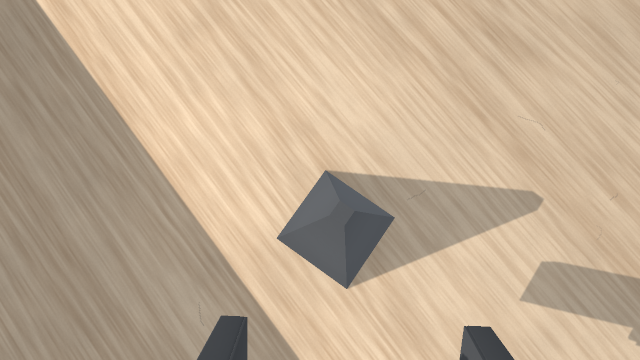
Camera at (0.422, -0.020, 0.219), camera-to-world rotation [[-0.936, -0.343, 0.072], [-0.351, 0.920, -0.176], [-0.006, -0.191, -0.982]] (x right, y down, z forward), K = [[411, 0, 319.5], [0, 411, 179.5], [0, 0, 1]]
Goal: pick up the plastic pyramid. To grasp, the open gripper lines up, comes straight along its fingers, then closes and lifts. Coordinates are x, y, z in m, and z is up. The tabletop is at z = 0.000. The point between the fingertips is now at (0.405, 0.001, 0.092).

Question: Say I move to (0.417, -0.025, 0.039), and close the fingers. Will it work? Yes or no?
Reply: No

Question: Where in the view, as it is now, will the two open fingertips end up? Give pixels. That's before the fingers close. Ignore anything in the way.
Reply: (266, 249) and (410, 254)

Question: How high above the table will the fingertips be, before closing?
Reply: 0.039 m

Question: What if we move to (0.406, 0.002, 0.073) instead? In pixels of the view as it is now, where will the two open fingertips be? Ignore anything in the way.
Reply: (253, 334) and (438, 342)

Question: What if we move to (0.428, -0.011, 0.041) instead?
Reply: (229, 271) and (376, 277)
